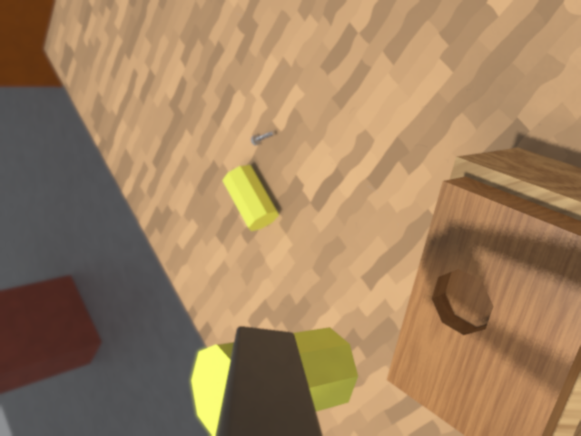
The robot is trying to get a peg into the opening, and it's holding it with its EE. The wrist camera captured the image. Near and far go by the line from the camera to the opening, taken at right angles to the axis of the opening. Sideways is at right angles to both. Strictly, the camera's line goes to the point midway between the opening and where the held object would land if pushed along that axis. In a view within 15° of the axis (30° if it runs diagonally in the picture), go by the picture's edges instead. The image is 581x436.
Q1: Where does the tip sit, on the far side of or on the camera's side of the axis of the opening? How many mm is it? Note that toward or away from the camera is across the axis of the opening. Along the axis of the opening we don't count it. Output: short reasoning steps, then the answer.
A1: Tip at (329, 366), opening at (461, 302)
Gap along the axis ≈ 71.1 mm
Pushed straight in, it lands at (457, 304)
Its miss has a component of 4.6 px away from the camera
Scale that way ≈ 2.27 px/mm
Offset = 4.6 / 2.27 = 2.0 mm
=> 2.0 mm to the far side
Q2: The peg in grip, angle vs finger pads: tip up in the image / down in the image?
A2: Down
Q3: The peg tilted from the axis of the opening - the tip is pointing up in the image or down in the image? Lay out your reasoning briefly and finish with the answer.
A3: Tip at (329, 366)
30 mm back along its center line: (243, 385)
If it were straight, that would be at (249, 405)
The difference has a component of 20.8 px up in the image
At about 4.08 px/mm, that's 20.8 / 4.08 = 5.1 mm
Its tail end leans asin(5.1 / 30) = 10° that way, so its tip points down in the image
=> Down
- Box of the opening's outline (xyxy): [432, 270, 492, 334]
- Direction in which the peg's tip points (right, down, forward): [0.77, 0.01, 0.64]
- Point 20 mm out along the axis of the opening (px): (431, 316)
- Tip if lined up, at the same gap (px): (333, 364)
